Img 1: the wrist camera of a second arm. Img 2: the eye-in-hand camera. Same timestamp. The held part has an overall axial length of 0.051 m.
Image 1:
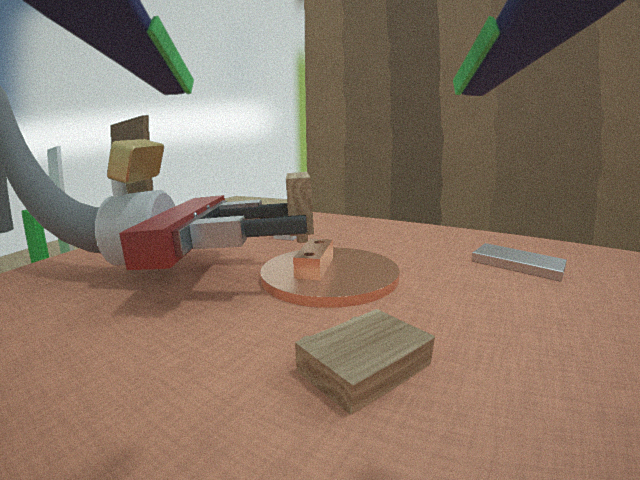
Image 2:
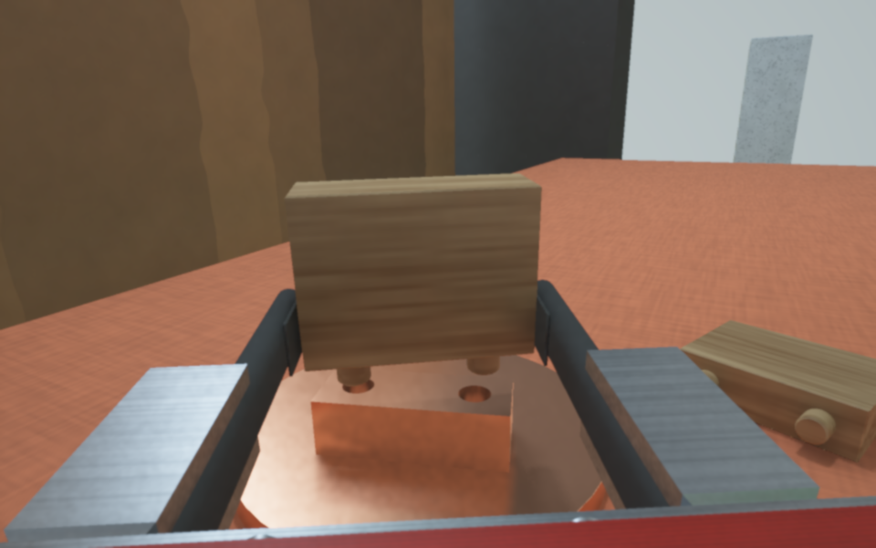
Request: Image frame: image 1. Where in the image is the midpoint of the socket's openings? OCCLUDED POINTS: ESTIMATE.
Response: (314, 247)
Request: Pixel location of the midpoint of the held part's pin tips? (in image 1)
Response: (301, 236)
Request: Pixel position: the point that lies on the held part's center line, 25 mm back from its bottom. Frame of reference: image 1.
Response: (299, 206)
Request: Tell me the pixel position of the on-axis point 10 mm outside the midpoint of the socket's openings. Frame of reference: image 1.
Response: (314, 236)
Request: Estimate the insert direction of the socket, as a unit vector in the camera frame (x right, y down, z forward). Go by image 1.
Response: [0.02, 0.96, 0.27]
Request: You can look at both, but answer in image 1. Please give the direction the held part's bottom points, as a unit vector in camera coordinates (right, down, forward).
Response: [0.06, 0.96, 0.27]
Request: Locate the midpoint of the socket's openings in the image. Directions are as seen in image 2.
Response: (415, 389)
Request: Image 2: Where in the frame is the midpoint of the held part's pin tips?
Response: (419, 373)
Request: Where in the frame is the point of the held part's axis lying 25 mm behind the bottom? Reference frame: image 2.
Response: (416, 285)
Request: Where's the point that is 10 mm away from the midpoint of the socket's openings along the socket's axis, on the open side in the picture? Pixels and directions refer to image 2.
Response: (414, 358)
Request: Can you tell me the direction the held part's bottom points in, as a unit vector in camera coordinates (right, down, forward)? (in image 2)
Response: [0.02, 0.94, 0.34]
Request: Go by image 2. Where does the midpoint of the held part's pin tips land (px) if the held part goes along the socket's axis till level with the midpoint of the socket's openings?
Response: (420, 407)
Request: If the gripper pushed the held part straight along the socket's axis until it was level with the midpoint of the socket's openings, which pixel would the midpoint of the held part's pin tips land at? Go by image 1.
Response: (302, 248)
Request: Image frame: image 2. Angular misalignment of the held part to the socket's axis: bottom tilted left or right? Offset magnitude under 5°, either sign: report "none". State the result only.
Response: none
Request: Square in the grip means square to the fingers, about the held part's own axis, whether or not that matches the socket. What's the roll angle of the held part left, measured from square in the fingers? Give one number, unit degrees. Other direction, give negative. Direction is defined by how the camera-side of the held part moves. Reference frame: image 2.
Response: -4
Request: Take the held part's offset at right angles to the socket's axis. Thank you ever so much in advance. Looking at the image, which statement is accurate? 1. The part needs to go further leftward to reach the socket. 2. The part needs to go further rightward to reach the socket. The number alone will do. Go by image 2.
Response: 1
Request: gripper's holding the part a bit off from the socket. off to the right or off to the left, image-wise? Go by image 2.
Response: to the right
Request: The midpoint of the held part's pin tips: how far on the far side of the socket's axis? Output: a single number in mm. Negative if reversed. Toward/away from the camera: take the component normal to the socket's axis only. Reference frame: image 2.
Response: -10.3
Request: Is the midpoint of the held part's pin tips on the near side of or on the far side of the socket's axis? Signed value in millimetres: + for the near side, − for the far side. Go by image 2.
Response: 10.3
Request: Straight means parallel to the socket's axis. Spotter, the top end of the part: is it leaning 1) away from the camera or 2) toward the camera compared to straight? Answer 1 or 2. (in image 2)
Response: 2
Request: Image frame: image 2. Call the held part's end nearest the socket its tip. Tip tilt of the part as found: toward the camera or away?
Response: As found, the tip is tilted 3° away from the camera.
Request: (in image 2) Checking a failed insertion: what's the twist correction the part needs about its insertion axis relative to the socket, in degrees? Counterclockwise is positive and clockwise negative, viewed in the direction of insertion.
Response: -17°
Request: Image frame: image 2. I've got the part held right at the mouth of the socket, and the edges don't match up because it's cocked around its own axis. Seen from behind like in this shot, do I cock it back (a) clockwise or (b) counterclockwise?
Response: a
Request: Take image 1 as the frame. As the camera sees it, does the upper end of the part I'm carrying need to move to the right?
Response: Yes
